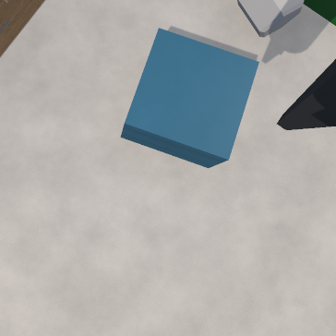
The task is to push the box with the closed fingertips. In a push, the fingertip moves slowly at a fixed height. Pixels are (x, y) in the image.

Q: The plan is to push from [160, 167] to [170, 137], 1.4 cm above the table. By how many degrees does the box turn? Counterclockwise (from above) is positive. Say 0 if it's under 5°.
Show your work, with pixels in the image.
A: In the image, it goes mostly up.
The center of mass is at [185, 102]. Projected to the push's height, it's at [181, 106].
The push's line passes through the center of mass.
Pushing up, through the center of mass, slides it with almost no turn.
Answer: 0
